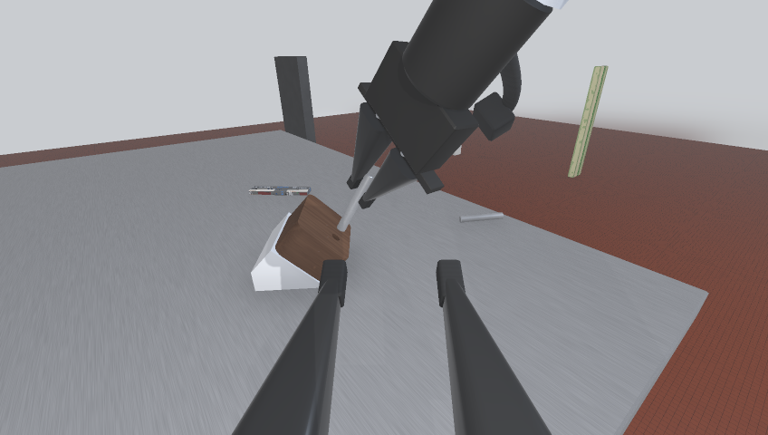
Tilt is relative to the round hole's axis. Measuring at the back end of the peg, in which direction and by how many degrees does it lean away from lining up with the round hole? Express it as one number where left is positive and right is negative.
+14°
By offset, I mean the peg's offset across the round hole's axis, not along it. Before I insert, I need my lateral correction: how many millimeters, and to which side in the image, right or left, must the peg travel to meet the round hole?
2 mm, right
